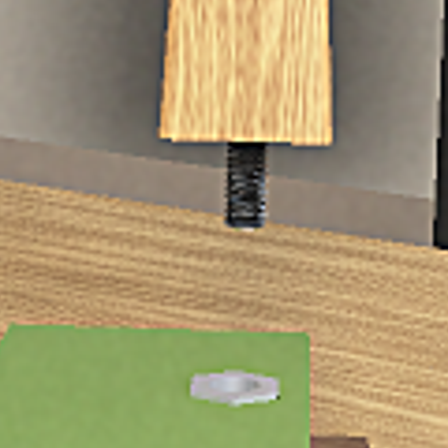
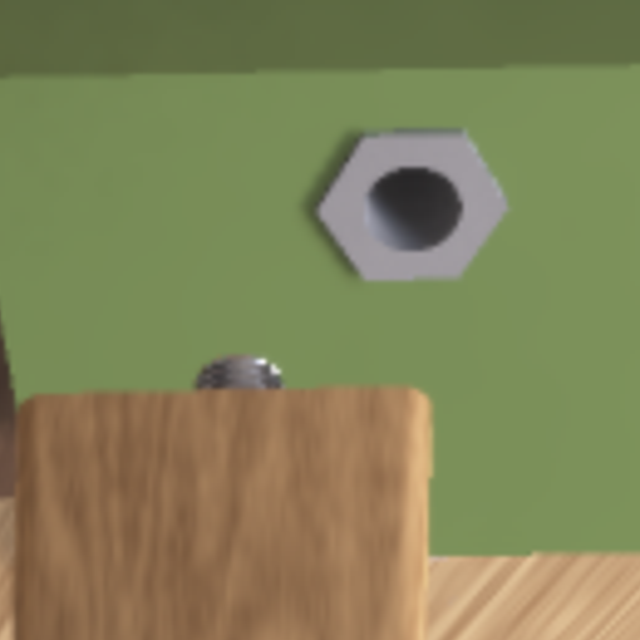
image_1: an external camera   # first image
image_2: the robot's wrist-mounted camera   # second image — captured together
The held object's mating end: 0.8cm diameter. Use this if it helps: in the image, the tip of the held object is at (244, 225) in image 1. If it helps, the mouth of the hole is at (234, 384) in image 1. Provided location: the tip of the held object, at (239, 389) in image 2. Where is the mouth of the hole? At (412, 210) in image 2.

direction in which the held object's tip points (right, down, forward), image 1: [-0.03, 0.98, 0.21]
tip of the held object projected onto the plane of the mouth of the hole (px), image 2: (243, 207)
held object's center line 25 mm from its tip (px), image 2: (233, 603)
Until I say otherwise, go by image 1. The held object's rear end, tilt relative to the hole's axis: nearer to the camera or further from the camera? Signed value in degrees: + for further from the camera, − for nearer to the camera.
0
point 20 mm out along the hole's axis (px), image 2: (421, 348)
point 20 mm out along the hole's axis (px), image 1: (237, 275)
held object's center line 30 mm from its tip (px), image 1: (248, 62)
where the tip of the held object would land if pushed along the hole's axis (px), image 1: (240, 360)
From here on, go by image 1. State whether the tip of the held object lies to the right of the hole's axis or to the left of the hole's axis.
right
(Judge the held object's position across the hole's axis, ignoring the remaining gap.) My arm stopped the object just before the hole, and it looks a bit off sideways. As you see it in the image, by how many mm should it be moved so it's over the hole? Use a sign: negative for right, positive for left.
+1.0 mm
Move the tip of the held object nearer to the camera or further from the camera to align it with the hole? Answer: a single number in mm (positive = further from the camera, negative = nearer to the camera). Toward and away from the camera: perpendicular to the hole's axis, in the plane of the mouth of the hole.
-15.5
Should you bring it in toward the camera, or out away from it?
In toward the camera
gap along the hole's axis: 25.7 mm
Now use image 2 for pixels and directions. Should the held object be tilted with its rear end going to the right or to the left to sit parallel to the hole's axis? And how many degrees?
0°
